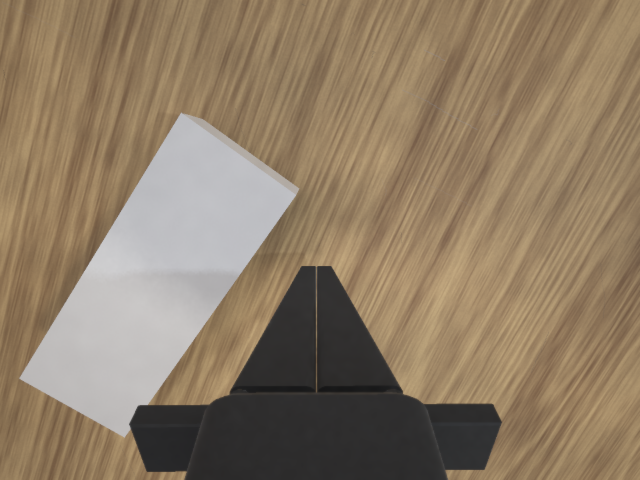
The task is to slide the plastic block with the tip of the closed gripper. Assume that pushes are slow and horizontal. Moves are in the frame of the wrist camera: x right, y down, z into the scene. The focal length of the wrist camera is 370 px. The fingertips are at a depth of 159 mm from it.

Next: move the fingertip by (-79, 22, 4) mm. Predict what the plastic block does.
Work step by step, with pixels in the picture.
The push goes from (316, 273) to (136, 323).
In the picture, it goes mostly left.
The center of mass is at (163, 280). Projected to the push's height, it's at (159, 283).
The push's line passes below the center of mass.
Pushing left, below the center of mass, turns it clockwise.
Answer: It slides, and turns clockwise by about 15° (seen from above).

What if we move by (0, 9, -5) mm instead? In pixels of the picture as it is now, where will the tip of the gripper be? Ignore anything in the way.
(316, 295)
